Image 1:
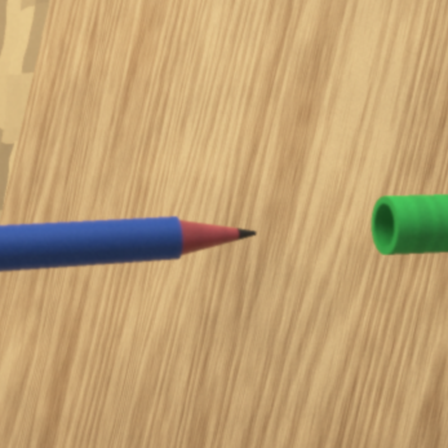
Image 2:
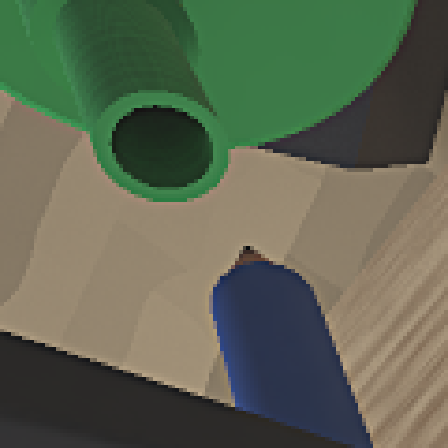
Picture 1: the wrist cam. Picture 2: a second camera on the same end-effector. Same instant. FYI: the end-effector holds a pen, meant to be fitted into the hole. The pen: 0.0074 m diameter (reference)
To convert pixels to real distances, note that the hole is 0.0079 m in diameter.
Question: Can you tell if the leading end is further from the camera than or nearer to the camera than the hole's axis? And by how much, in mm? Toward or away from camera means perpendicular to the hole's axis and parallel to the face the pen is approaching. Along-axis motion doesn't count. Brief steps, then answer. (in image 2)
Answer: Image 2: leading end at (247, 250), hole at (163, 147)
Image 1: leading end at (255, 233), hole at (384, 225)
Let g be the gap along the axis, d the offset away from image 2's camera, and s the offset to the right in image 2
s ≈ 2.7 mm
In image 2 it looks 9.4 mm out along the axis: 0.33 g + 0.94 d - 0.02 s = 9.4
In image 1 it looks 22.0 mm out along the axis: 0.9 g + 0.32 d + 0.31 s = 22.0
Solving: g = 22.8 mm, d = 2.1 mm
So: further, 2.1 mm
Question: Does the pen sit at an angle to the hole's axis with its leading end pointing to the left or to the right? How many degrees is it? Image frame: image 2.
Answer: right, 2°
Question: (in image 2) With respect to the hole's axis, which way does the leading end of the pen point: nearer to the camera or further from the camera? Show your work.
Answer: Leading end at (247, 250)
30 mm back along its center line: (287, 376)
If it were straight, that would be at (317, 398)
The difference has a component of 29.0 px nearer to the camera
At about 12.7 px/mm, that's 29.0 / 12.7 = 2.3 mm
Its back end leans asin(2.3 / 30) = 4° that way, so its leading end points further from the camera
So: further
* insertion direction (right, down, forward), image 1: [0.98, -0.04, 0.19]
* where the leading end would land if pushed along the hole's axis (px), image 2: (204, 160)
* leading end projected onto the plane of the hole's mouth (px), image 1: (375, 228)
